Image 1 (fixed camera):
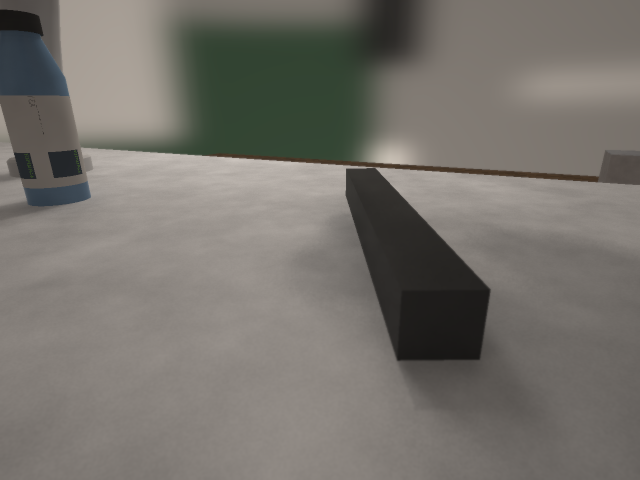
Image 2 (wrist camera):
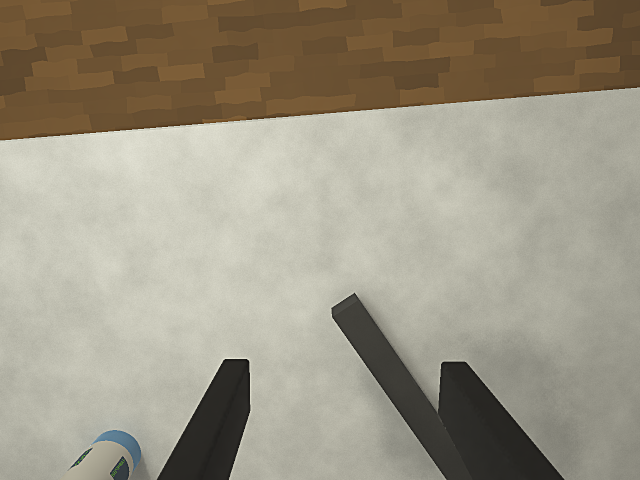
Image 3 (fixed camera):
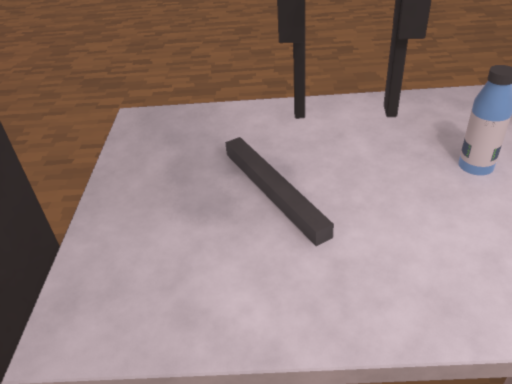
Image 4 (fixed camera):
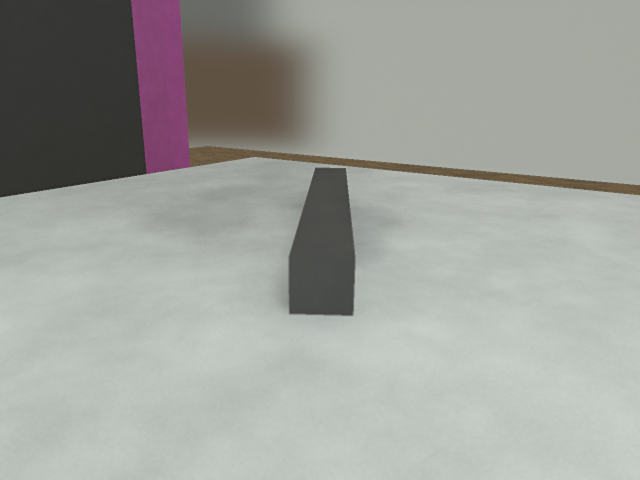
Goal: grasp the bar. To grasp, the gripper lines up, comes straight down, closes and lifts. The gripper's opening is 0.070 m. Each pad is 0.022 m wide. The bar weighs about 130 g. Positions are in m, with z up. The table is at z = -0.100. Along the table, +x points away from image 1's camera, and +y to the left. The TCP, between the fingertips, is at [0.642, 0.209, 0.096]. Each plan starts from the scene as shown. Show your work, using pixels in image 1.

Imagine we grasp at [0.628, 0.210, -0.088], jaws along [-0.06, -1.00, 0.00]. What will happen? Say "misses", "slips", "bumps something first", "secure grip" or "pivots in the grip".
Open fingertips: [326, 179] and [402, 179]
Their height above the table: 0.012 m
Way in: clear.
Between the pads: nothing. They close 0.005 m to the side of it.
Answer: misses

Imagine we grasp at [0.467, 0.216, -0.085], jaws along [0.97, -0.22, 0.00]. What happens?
Open fingertips: [383, 252] and [390, 211]
Their height above the table: 0.015 m
Way in: a finger hits the bar at [377, 192].
Answer: A finger hits the bar on the way in.

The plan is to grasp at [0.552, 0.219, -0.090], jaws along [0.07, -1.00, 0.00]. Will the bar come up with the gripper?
Open fingertips: [316, 200] and [410, 197]
Their height above the table: 0.010 m
Way in: clear.
The fingers overlap it by 0.014 m from their tips.
Width at the pads: 0.026 m
Once gripped, the pads press on it head-on.
Weight: about 130 g
Center of mass: [381, 218], 0.057 m horizontally from the middle of where it's gripped
The pads can hold that.
Answer: Yes.
